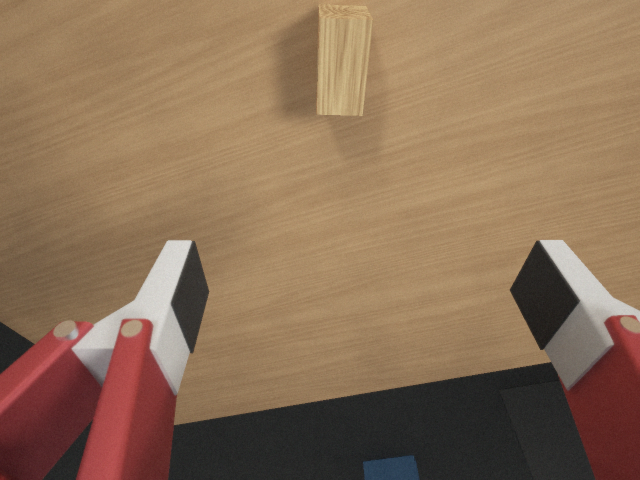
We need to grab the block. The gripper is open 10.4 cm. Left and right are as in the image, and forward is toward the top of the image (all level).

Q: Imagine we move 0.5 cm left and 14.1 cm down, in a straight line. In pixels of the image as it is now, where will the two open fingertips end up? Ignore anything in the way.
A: (244, 97) and (415, 98)

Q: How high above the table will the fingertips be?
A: 3.7 cm

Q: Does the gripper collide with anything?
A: No.

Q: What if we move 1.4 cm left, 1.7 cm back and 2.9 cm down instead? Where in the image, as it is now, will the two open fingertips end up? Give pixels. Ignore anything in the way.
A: (193, 246) and (445, 245)

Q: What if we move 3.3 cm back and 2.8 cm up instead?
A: (205, 400) and (521, 396)

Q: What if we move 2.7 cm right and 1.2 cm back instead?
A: (289, 290) and (586, 289)

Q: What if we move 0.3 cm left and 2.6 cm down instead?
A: (209, 217) and (485, 217)
